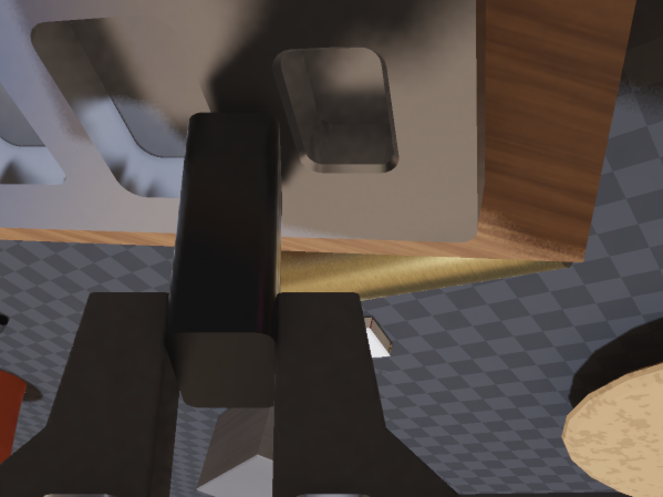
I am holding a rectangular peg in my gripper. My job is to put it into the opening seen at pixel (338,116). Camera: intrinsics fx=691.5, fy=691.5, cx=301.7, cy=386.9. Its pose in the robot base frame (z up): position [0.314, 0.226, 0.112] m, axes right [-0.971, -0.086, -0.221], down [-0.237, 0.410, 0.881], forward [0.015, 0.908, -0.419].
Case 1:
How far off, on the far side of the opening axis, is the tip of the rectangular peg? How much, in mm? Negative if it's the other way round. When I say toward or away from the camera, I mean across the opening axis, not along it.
11

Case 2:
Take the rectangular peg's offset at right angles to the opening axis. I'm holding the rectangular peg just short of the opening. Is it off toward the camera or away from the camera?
It's off away from the camera.
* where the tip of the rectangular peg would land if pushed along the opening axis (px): (243, 149)

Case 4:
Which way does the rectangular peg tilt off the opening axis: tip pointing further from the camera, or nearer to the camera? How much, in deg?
5.9 degrees further

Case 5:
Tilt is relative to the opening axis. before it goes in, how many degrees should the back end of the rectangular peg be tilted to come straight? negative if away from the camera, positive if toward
-5.9°
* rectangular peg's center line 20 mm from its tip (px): (230, 288)
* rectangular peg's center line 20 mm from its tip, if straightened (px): (194, 289)

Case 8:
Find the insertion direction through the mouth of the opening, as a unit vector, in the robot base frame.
[0.00, 0.00, -1.00]

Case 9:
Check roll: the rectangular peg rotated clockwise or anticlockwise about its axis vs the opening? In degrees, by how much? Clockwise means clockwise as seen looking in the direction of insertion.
12.9 degrees clockwise

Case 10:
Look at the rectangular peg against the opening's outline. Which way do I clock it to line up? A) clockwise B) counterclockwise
B

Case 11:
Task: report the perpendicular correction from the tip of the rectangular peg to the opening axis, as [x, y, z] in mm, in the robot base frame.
[-11.7, -9.2, 0.0]

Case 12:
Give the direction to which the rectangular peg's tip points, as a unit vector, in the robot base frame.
[0.22, 0.07, -0.97]
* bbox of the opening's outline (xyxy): [274, 51, 394, 169]

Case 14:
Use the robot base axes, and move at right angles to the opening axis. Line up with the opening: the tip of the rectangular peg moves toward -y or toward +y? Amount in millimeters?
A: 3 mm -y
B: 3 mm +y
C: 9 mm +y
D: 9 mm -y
D

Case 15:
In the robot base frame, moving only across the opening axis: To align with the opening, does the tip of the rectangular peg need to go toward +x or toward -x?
-x
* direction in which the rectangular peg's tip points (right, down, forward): [0.00, -0.88, 0.47]
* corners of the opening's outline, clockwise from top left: (274, 56), (377, 51), (394, 169), (307, 168)

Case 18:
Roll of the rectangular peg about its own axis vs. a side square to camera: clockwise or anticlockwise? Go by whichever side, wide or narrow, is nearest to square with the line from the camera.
anticlockwise

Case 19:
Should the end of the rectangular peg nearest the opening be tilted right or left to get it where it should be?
right
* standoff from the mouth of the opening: 3 mm
